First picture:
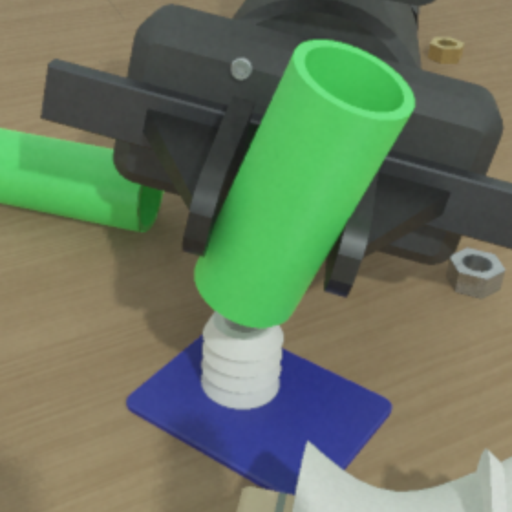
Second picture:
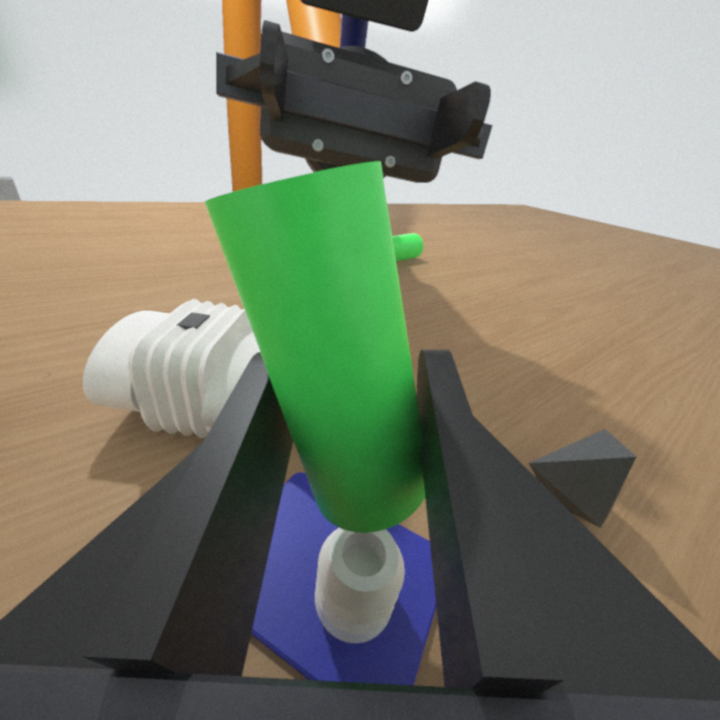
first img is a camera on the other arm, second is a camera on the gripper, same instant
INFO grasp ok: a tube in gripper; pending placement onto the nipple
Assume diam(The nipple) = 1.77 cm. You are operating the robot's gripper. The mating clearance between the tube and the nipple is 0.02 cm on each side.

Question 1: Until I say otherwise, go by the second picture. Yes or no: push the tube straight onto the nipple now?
No. Tilt the tube's top 19 degrees to the right, pivoting on its leading end. Move the tube 1.6 mm to the right and 6.2 mm nearer to the camera. Then guide it straight on.
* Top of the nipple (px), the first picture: [244, 319]
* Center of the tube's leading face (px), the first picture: [245, 287]
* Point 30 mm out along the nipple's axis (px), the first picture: [252, 200]
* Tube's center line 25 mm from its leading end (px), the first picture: [292, 197]
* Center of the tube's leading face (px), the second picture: [371, 481]
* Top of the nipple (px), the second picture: [364, 552]
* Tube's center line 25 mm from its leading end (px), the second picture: [342, 369]
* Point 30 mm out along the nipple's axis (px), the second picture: [389, 446]
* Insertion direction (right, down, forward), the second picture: [-0.12, 0.83, 0.54]
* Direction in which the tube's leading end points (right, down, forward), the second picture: [0.20, 0.87, 0.44]
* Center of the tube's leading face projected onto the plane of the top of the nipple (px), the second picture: [363, 522]
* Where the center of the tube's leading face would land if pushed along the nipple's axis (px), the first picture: [241, 338]

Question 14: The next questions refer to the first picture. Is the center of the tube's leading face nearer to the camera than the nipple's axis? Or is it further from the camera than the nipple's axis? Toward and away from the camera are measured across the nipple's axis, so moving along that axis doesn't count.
Nearer
